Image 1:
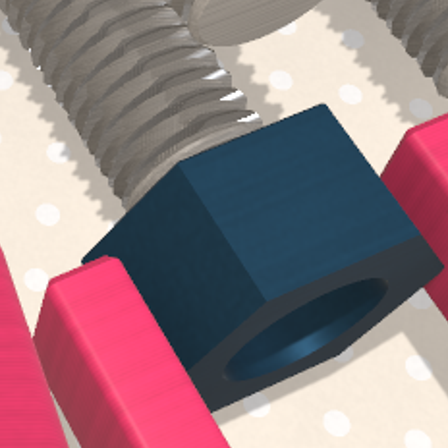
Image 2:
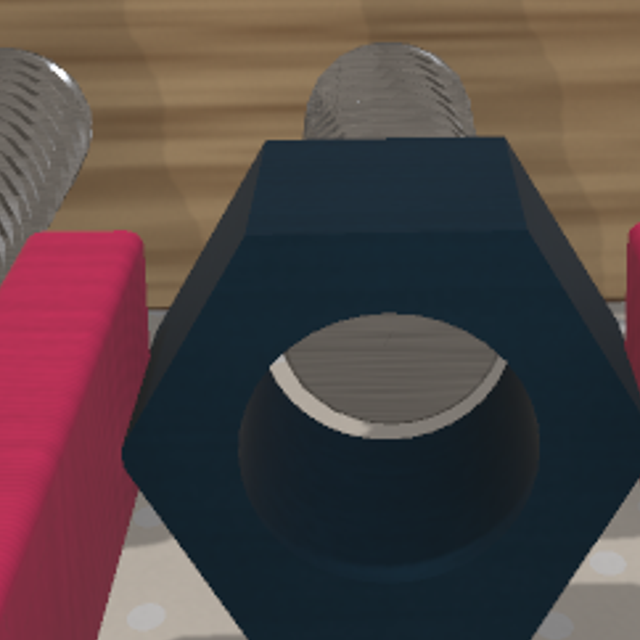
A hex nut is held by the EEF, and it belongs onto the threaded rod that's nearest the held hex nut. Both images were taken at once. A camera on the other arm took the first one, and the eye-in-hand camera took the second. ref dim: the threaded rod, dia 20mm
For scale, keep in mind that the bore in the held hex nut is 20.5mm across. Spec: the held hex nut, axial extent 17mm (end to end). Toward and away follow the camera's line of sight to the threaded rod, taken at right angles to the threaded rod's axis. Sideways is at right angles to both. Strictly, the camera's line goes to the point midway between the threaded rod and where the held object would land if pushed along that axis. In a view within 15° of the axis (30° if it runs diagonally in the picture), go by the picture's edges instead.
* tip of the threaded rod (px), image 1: (202, 181)
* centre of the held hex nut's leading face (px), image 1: (220, 200)
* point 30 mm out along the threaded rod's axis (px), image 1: (355, 414)
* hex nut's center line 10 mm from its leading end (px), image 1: (269, 275)
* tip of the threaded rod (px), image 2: (392, 324)
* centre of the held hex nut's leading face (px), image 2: (387, 325)
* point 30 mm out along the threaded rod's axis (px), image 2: (397, 568)
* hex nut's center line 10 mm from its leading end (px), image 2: (388, 394)
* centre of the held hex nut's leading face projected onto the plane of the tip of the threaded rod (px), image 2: (387, 302)
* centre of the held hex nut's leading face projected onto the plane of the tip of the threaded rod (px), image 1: (203, 174)

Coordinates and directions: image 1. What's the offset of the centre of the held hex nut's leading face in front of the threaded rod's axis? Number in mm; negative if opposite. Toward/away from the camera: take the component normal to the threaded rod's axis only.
1.9

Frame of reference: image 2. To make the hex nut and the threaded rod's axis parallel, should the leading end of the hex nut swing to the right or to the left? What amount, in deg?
0°
